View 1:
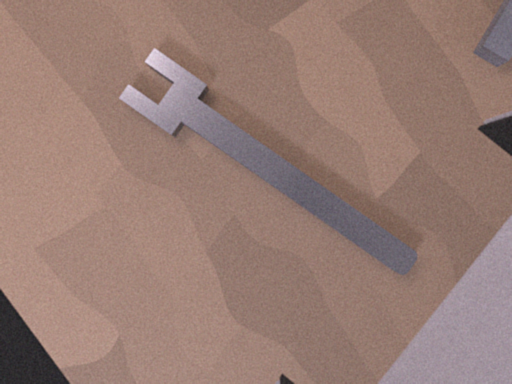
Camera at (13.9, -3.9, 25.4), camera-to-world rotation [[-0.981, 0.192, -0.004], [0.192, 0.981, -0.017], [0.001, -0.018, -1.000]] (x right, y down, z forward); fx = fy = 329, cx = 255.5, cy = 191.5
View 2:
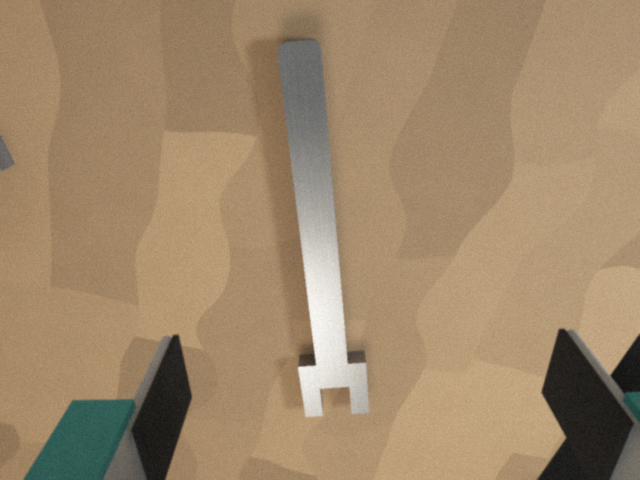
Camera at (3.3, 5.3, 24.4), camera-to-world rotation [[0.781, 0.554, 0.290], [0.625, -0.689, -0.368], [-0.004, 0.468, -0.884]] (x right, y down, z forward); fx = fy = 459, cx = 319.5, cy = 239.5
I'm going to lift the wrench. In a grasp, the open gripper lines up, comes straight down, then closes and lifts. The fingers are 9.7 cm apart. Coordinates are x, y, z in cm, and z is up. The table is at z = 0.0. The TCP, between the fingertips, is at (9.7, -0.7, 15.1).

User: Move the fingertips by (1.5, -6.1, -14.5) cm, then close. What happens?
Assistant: It's held firmly, and lifts cleanly.

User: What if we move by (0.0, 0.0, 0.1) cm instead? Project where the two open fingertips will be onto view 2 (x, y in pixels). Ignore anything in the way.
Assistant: (185, 367) and (549, 362)

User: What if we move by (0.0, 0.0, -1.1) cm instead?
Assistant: (196, 339) and (532, 334)

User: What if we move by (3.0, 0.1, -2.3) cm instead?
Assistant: (283, 356) and (577, 352)

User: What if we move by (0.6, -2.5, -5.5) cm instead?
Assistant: (202, 311) and (446, 307)
